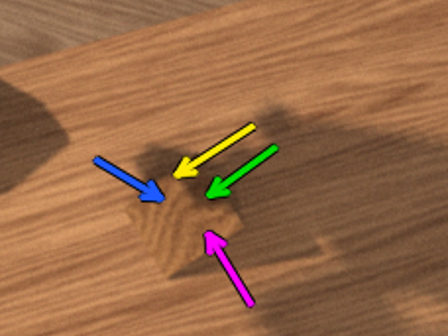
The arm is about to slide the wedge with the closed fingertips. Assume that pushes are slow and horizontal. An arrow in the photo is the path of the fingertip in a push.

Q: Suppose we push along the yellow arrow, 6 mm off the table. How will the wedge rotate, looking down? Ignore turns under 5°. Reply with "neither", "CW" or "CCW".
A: CCW
